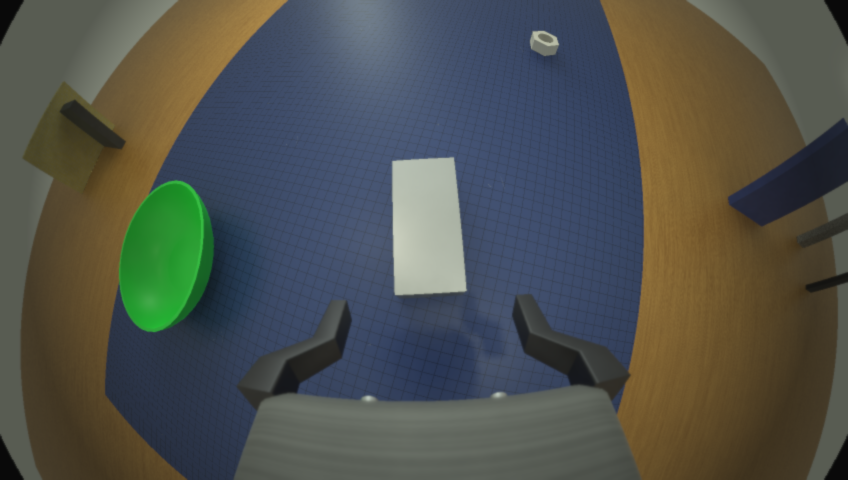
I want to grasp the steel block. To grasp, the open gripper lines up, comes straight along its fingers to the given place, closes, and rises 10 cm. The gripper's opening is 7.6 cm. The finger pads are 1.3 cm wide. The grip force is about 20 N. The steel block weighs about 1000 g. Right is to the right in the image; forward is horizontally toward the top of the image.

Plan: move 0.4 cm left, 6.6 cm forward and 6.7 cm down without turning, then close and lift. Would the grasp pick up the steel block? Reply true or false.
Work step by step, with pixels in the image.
Open fingertips: (374, 224) and (478, 221)
Their height above the table: 1.8 cm
Way in: clear.
The fingers overlap it by 2.1 cm from their tips.
Width at the pads: 4.6 cm
Once gripped, the pads press on it head-on.
Weight: about 1000 g
Center of mass: (427, 227)
The pads can hold that.
Answer: true
